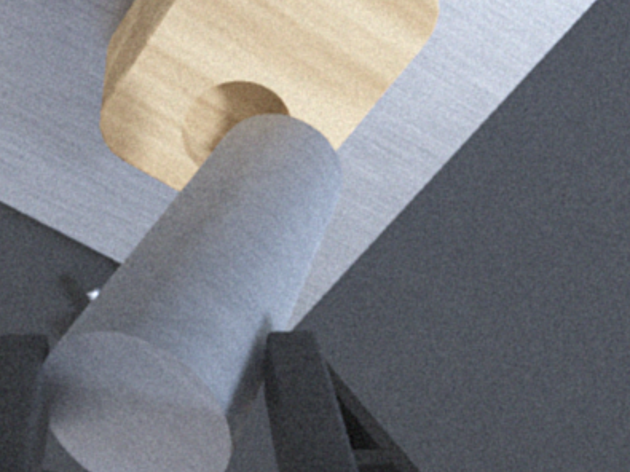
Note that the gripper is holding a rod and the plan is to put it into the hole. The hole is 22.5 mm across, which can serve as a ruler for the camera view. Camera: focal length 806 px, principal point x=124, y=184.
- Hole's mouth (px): x=236, y=131
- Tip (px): x=277, y=174
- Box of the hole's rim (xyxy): [182, 80, 292, 179]
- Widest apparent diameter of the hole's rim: 111 px
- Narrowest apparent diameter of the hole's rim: 98 px
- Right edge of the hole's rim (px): x=290, y=116
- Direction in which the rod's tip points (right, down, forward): [0.40, -0.42, 0.82]
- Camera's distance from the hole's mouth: 16.7 cm
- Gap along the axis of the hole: 0.028 m
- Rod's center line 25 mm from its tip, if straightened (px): x=302, y=256
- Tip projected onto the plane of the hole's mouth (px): x=256, y=109

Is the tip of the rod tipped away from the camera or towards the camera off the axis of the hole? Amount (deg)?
9° away

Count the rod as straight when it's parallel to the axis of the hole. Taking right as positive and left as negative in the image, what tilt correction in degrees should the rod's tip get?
-21°

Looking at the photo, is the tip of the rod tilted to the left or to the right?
To the right.

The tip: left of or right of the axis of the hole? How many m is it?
0.005 m right

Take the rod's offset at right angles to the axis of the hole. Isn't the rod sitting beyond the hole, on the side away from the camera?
No

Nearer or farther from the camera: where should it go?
farther
